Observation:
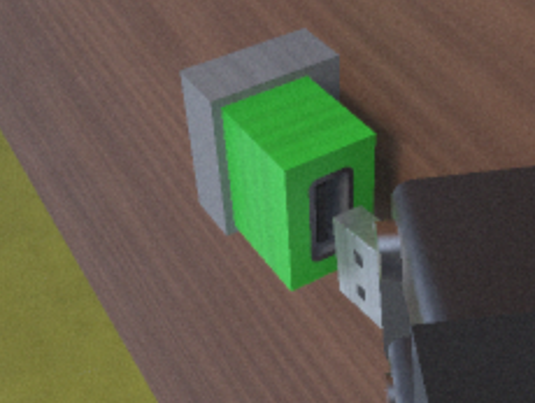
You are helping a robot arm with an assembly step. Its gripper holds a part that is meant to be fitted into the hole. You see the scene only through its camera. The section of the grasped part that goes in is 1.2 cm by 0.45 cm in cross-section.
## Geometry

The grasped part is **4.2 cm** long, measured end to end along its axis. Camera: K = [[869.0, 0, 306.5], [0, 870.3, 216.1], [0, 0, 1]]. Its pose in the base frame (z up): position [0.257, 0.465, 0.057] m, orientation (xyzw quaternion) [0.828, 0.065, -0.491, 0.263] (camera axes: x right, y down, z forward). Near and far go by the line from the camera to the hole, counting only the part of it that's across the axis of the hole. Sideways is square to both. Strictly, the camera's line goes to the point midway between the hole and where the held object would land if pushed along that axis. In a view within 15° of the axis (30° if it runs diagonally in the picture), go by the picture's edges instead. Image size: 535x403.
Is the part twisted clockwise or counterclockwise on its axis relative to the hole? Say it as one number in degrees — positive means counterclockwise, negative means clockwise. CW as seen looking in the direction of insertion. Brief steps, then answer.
Across its leading end, its midline runs from (335, 254) to (364, 242)
Matched to the hole, that would run from (335, 254) to (364, 241)
So it's rolled about 1° clockwise
So: -1
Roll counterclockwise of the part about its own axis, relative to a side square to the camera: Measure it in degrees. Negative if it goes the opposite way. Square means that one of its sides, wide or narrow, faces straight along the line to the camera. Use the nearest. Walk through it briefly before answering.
Across its leading end, its midline runs from (335, 254) to (364, 242)
Square to the camera, that would run from (338, 261) to (360, 235)
So it's rolled about 35° clockwise
So: -35
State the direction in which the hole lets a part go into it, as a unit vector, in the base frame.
[-0.97, 0.23, 0.00]
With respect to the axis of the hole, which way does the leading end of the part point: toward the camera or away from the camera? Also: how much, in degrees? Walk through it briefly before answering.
Leading end at (349, 248)
10 mm back along its center line: (394, 286)
If it were straight, that would be at (395, 295)
The difference has a component of 6.1 px toward the camera
At about 4.42 px/mm, that's 6.1 / 4.42 = 1.4 mm
Its tail end leans asin(1.4 / 10) = 8° that way, so its leading end points away from the camera
So: 8° away
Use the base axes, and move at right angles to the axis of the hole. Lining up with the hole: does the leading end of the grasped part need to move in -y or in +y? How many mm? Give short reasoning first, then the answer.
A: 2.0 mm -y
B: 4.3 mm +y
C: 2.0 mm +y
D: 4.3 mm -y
Move right ≈ 1.3 mm, along [0.12, 0.50, -0.86]
Move away from the camera ≈ -4.3 mm, along [-0.20, -0.84, -0.51]
y: 1.3 × 0.5 + -4.3 × -0.84 = 4.3 mm
So: B
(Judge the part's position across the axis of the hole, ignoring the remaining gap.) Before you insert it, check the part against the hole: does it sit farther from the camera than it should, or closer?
Farther
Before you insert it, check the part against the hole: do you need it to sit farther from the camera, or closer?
Closer
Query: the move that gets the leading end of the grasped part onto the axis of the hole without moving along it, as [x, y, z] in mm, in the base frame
[1.0, 4.2, 1.1]
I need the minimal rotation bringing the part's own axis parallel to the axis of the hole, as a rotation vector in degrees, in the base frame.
[0, 1, -9]
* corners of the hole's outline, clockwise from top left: (314, 185), (347, 171), (347, 243), (317, 257)
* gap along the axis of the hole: 2.6 mm
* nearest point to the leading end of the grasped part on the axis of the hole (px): (342, 226)
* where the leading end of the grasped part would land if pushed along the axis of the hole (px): (339, 237)
